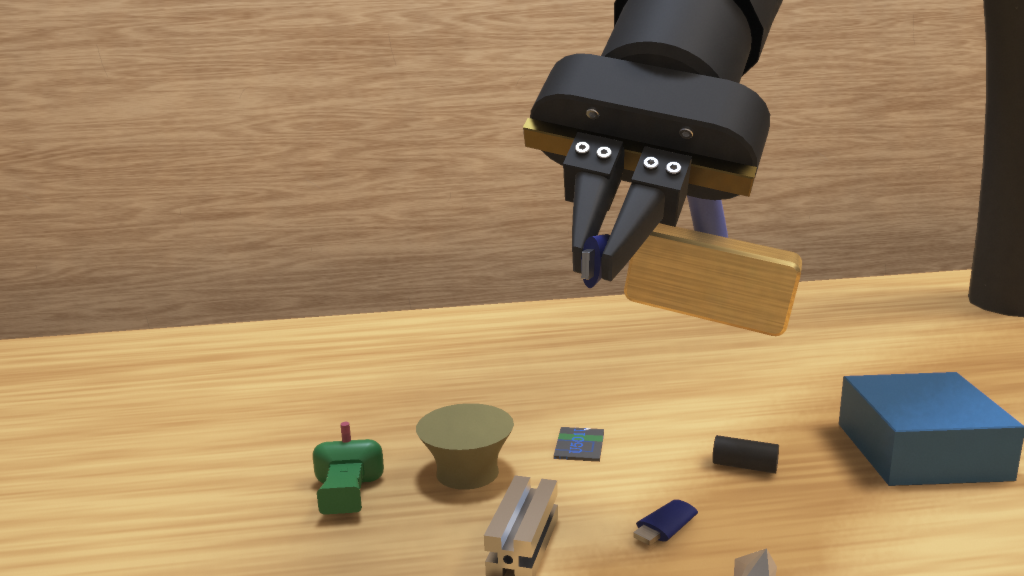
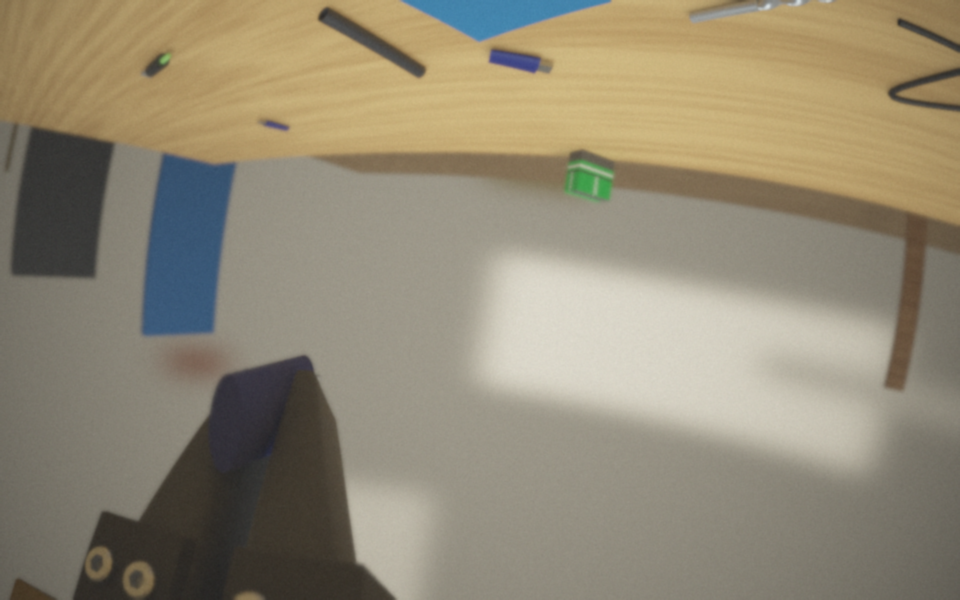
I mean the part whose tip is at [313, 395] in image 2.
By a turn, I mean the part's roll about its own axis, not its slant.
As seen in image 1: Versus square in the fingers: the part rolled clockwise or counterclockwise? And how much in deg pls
counterclockwise, 10.9 degrees

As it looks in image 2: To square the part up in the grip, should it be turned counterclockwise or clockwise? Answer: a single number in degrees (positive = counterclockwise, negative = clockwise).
10.9

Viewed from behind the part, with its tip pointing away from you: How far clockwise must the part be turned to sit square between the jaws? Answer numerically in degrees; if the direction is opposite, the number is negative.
-10.9

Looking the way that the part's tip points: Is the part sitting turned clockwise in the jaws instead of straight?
yes
